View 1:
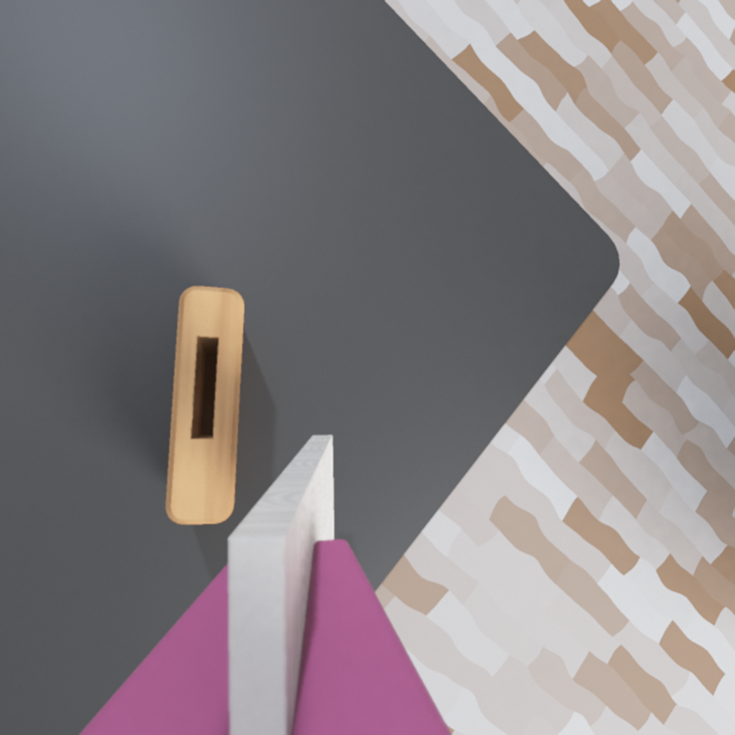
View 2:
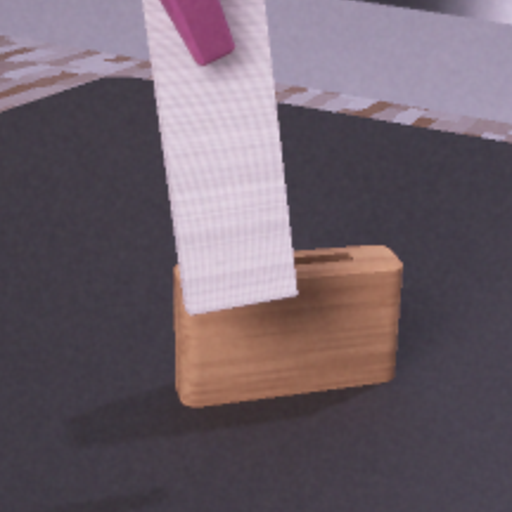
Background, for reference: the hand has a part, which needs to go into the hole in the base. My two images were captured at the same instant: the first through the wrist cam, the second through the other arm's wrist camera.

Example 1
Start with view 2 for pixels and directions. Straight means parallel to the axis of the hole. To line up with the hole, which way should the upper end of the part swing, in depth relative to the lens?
Toward the lens
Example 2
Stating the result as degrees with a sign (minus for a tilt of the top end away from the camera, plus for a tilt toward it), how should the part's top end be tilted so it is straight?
+11°
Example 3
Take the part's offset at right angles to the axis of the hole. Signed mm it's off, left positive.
16.4 mm
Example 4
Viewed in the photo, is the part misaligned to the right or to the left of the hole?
Left
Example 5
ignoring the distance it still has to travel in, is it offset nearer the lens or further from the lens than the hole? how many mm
nearer the lens, 38.6 mm
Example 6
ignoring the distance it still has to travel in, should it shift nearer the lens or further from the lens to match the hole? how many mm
further from the lens, 38.6 mm
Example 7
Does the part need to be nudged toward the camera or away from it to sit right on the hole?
Away from it
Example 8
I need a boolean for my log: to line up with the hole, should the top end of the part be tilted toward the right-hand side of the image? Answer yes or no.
yes
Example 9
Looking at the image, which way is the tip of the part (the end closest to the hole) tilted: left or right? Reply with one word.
right
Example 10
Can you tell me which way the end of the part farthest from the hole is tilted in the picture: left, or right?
Left
